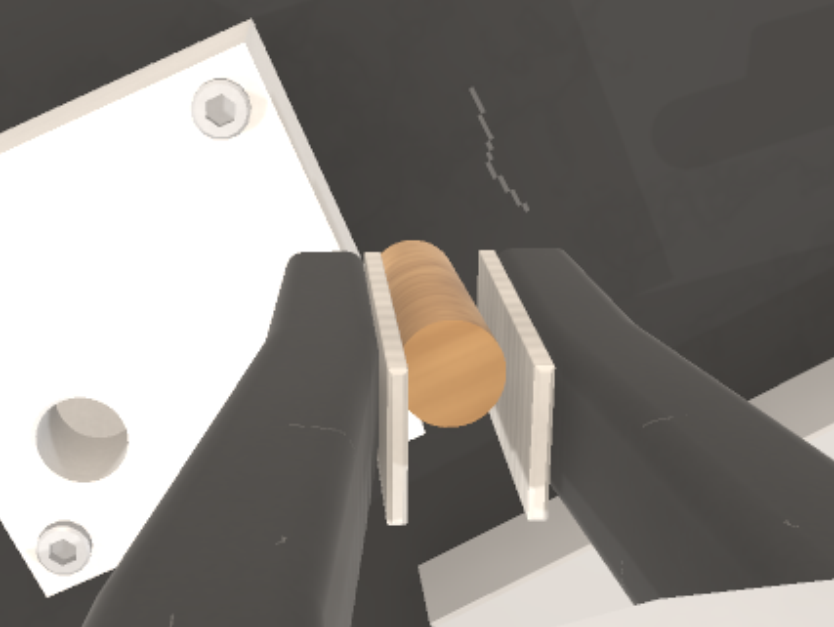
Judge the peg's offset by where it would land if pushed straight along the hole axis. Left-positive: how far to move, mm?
37.6 mm
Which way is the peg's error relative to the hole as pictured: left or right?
Right
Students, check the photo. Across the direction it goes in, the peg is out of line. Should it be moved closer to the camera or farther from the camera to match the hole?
Farther
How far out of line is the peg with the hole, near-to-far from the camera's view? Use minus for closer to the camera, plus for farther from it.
-24.5 mm
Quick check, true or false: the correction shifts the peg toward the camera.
False
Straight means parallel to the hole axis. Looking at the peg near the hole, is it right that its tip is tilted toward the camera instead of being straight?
No
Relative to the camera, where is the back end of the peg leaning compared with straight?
Toward the camera
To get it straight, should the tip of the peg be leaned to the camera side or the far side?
Lean it 3° to the camera side.
